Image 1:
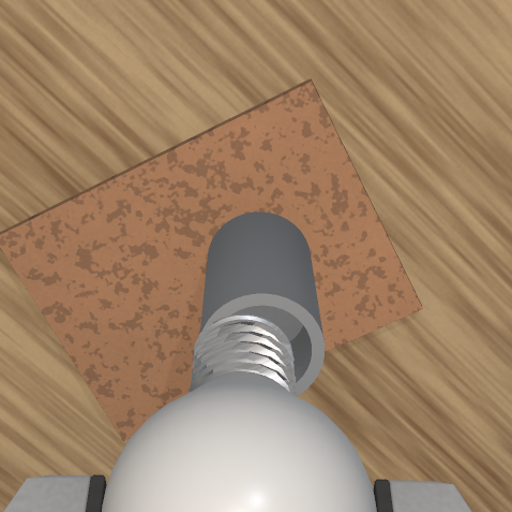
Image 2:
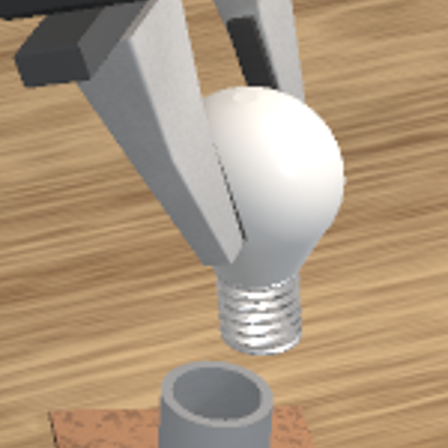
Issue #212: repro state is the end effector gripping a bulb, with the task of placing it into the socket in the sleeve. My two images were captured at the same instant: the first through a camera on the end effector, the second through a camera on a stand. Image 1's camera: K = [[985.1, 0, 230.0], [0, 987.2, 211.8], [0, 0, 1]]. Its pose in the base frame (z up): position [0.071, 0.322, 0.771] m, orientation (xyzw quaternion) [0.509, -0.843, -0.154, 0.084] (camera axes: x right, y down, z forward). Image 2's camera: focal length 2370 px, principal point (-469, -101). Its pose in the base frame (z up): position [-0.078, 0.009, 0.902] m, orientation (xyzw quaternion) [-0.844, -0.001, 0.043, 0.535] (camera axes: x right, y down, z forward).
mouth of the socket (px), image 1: (261, 351)
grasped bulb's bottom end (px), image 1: (243, 353)
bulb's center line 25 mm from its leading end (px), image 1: (240, 480)
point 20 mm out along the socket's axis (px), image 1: (263, 423)
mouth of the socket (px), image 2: (217, 393)
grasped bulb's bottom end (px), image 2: (261, 335)
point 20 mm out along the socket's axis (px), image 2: (222, 298)
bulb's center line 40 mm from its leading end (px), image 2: (248, 130)
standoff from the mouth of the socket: 12.5 mm
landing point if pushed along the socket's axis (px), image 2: (257, 394)
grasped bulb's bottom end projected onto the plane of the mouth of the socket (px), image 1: (243, 313)
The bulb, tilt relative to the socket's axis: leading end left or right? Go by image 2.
right
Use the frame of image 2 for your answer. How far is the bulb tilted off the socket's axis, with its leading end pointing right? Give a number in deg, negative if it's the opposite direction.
+6
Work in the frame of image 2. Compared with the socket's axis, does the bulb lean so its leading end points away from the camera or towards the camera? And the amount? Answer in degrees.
towards, 2°
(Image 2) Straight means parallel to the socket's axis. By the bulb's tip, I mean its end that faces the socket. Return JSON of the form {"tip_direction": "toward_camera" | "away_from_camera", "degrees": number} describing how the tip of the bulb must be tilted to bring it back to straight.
{"tip_direction": "away_from_camera", "degrees": 2}
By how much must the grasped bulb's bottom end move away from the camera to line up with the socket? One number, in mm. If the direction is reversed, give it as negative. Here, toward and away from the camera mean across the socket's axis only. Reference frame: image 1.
+6.3
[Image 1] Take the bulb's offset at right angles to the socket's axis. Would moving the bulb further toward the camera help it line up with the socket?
No
